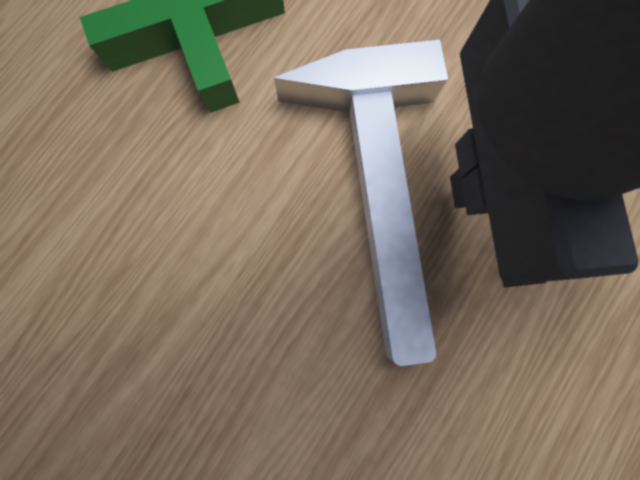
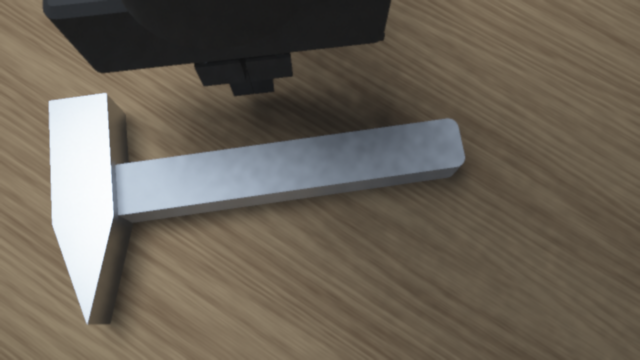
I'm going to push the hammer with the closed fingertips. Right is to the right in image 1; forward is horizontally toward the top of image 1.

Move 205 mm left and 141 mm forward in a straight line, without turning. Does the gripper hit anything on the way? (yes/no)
yes
